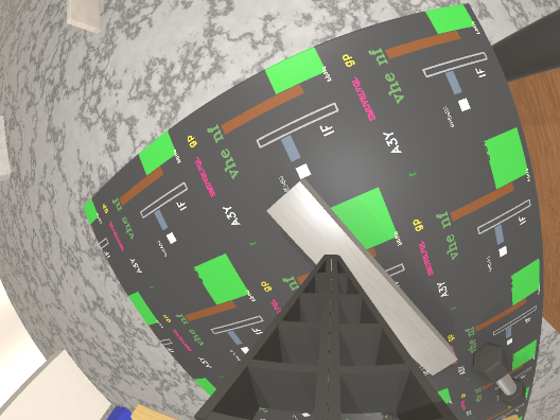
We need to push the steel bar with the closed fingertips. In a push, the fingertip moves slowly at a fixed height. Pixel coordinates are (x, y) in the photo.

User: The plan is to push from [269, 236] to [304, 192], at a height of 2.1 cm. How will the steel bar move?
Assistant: It slides, and turns clockwise by about 15° (seen from above).
